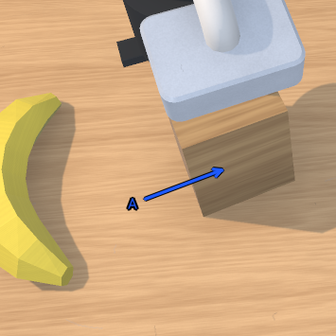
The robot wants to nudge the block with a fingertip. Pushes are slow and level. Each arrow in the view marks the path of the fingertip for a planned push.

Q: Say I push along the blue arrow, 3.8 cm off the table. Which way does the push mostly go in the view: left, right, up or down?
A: right

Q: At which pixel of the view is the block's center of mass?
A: (229, 132)

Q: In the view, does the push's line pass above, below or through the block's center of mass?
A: Below it

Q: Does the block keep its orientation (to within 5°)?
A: No
